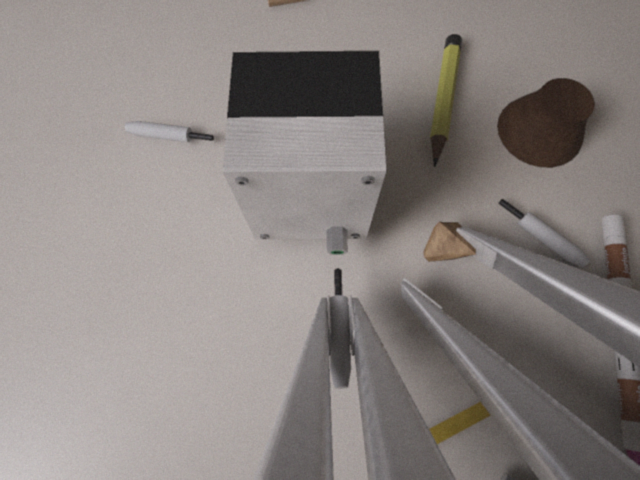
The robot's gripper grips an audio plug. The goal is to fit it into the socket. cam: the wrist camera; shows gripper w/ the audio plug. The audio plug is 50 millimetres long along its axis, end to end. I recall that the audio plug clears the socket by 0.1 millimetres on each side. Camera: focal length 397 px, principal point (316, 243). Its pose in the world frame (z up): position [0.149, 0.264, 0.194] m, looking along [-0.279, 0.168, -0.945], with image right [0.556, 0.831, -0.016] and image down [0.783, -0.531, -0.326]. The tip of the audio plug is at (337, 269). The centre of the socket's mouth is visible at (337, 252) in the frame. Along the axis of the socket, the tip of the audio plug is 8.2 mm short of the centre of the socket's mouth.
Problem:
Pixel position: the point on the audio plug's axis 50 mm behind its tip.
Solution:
(341, 387)
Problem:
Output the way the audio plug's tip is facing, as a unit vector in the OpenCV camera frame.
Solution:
[0.00, -0.87, 0.49]
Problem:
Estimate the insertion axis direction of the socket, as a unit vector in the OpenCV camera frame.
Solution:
[0.00, -0.95, 0.33]
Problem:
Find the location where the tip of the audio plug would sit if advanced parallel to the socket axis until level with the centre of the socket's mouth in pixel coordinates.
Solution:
(337, 251)
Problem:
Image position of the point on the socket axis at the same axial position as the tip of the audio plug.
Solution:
(337, 269)
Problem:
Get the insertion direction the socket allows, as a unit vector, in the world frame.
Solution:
[-0.83, 0.56, 0.00]
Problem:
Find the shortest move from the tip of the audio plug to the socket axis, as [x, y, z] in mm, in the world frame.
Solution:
[0.0, 0.0, -0.8]
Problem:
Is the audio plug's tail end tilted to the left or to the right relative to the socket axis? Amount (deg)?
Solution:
Right, 0.7°
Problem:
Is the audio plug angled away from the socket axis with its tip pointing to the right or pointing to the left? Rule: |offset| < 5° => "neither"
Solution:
neither
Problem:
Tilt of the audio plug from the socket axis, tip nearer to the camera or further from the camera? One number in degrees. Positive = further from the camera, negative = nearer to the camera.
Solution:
10.0
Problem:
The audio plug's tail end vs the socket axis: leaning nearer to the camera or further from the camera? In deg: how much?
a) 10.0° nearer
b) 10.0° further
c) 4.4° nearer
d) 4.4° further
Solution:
a
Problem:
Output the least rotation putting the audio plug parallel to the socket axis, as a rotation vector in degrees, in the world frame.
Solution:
[6, 8, 0]
